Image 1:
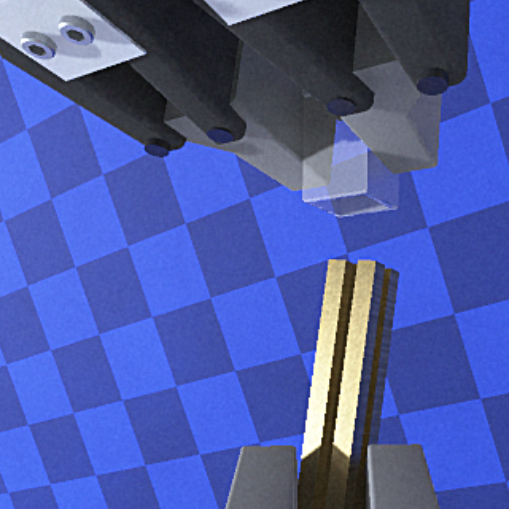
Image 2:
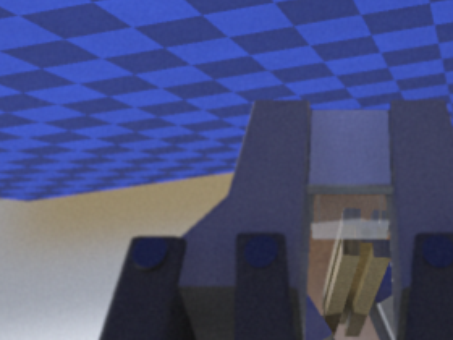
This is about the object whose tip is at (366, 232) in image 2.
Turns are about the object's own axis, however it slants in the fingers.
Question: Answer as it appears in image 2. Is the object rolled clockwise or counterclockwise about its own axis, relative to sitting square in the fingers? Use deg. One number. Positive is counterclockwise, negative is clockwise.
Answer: -31
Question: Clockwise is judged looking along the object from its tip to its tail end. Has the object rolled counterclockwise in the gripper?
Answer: no
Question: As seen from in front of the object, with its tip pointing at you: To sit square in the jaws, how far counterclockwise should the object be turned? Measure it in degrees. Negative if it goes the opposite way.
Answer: 31
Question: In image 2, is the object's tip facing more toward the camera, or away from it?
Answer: toward
